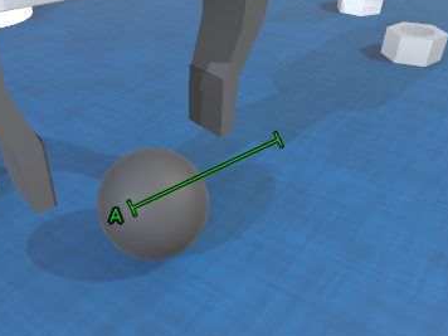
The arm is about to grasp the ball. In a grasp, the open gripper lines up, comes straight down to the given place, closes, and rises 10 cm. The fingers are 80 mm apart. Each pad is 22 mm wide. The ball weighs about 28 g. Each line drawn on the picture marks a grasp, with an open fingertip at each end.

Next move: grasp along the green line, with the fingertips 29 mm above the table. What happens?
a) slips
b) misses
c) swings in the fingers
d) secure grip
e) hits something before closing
e
